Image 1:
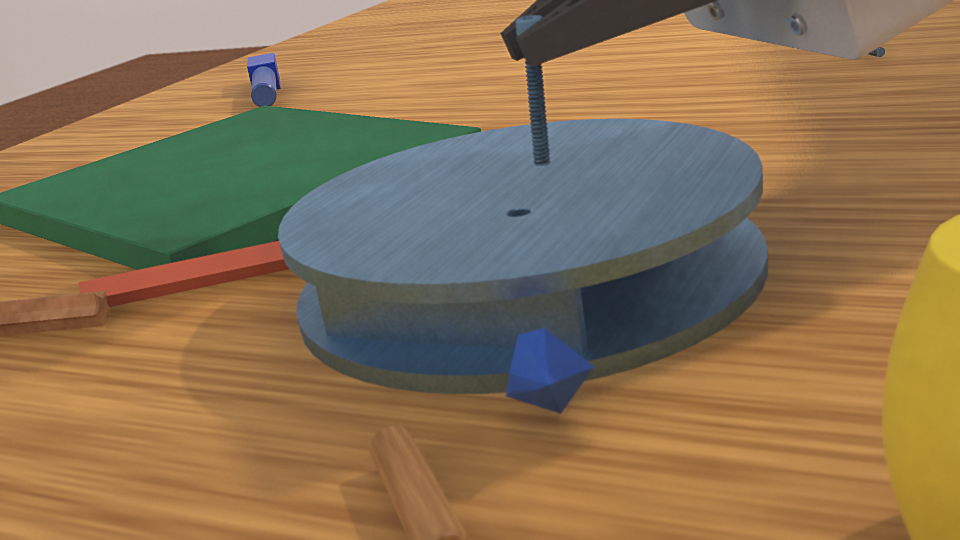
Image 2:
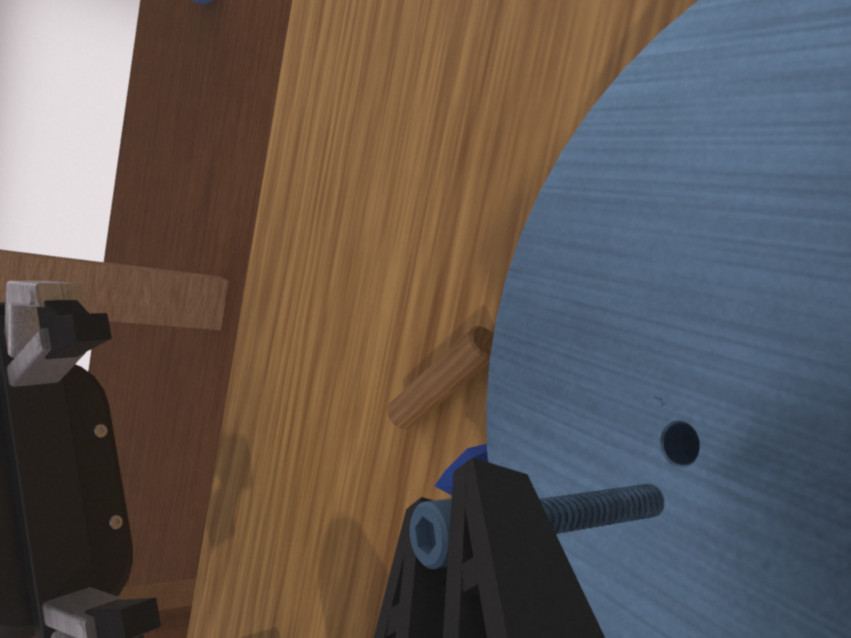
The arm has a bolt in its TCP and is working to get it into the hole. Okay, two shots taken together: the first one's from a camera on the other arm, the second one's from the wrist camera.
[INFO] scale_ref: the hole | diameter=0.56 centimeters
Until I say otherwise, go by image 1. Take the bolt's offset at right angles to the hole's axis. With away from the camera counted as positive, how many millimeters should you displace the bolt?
-2.2 mm
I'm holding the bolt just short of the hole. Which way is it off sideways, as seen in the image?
Right.
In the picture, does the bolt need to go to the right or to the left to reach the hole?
It needs to go to the left.
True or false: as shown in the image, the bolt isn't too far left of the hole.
True
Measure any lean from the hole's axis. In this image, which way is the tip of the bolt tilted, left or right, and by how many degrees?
Left, 3 degrees
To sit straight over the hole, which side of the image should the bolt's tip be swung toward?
Right
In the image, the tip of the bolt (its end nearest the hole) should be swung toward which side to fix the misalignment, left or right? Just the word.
right
